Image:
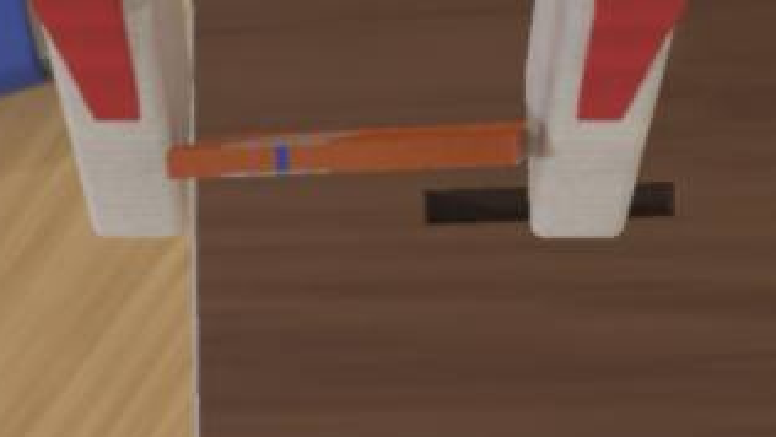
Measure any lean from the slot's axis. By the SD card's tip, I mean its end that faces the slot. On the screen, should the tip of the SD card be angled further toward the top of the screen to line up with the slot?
No
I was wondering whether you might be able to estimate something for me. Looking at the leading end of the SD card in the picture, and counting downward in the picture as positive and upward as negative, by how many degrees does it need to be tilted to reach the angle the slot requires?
+19°
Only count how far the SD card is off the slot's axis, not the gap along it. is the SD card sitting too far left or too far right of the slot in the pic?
too far left
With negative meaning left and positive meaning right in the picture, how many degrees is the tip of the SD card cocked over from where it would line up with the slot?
4°
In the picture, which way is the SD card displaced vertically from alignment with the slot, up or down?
Down
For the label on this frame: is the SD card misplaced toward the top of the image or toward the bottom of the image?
Bottom
